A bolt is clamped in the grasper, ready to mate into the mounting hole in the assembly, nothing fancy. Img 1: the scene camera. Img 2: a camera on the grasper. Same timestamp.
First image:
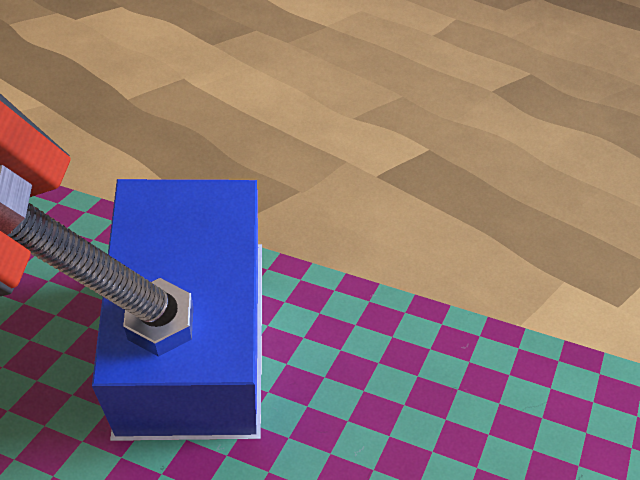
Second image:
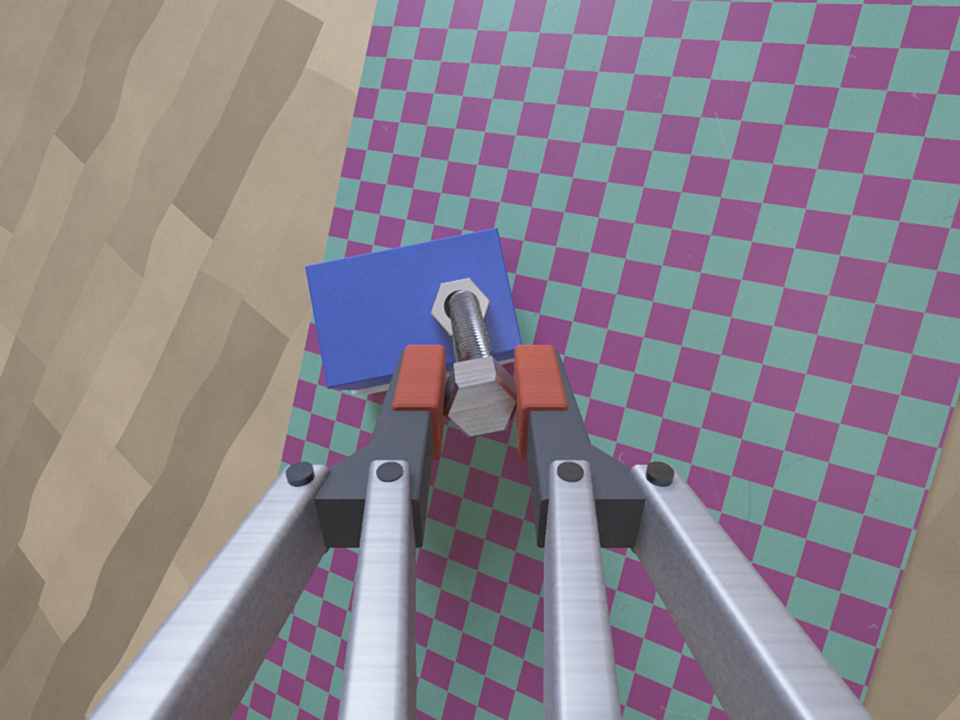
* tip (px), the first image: (154, 306)
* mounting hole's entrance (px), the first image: (157, 308)
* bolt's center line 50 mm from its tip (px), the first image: (11, 216)
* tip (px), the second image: (464, 303)
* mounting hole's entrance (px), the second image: (460, 306)
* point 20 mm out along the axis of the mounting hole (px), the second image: (457, 294)
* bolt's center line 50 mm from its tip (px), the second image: (477, 382)
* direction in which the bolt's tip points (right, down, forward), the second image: [-0.09, -0.48, 0.87]
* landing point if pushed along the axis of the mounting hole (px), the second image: (464, 306)
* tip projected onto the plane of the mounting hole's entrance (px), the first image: (156, 313)
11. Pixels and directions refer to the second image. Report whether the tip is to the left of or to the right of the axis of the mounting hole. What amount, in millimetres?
right, 1.5 mm
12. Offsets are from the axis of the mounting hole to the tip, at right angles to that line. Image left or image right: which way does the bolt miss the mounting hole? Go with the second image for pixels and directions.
Image right
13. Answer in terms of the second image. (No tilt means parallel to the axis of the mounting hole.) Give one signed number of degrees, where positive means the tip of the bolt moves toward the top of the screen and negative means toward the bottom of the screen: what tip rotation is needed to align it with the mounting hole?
-33
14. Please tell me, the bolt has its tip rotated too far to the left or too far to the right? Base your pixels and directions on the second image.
Too far to the left.
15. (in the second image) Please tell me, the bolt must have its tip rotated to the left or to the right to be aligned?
To the right.
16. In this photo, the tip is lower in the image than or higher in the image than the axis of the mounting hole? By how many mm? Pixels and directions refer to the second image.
higher, 0.1 mm
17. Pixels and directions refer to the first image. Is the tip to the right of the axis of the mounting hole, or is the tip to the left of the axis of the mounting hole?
left
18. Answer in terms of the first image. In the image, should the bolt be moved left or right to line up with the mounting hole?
Right
